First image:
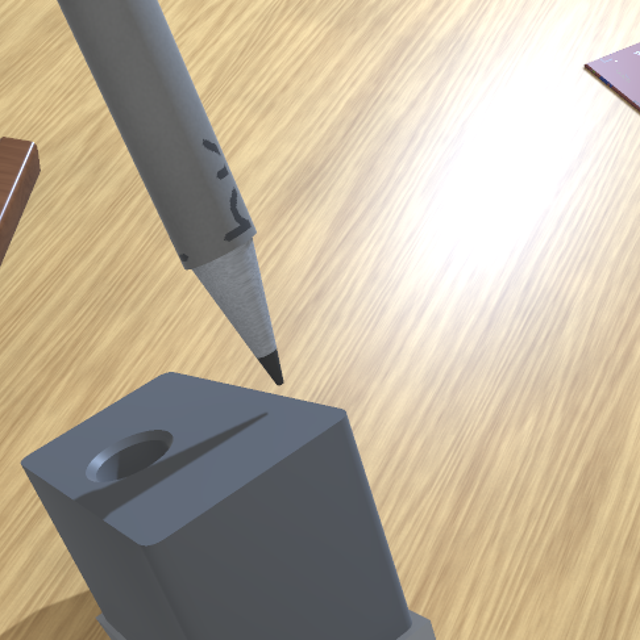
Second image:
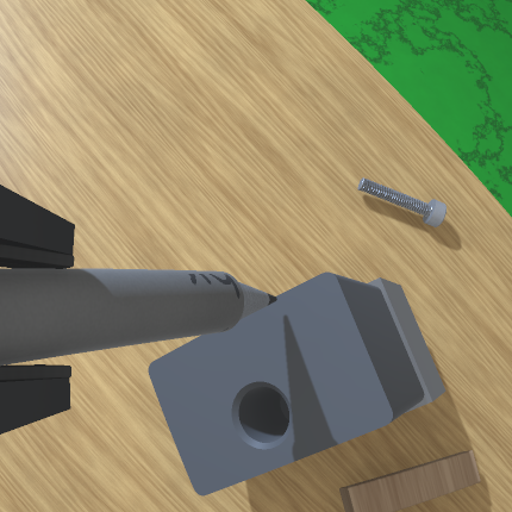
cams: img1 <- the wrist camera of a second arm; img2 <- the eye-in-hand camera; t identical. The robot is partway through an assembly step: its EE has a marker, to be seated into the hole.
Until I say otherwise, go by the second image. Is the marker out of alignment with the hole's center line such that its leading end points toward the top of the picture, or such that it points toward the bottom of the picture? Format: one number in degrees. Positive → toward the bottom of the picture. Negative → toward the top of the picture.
-4
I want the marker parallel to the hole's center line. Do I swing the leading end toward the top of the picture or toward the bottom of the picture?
Down
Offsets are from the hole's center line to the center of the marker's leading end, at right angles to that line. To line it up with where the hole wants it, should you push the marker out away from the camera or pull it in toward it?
Push out
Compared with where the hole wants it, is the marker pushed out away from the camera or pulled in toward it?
Pulled in
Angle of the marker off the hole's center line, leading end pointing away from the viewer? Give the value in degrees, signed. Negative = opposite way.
-4
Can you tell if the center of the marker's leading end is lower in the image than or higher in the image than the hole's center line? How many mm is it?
38.4 mm higher
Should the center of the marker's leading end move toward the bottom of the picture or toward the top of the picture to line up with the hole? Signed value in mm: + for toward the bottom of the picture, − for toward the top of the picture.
38.4
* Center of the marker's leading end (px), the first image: [280, 383]
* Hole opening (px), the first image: [129, 455]
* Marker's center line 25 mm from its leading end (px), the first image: [235, 284]
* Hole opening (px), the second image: [261, 415]
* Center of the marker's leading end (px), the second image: [274, 299]
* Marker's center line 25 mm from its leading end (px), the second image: [234, 301]
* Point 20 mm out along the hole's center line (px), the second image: [233, 424]
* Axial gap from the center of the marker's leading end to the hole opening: 4.7 mm
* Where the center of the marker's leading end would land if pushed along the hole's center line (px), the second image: [280, 299]
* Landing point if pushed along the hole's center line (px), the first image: [286, 401]
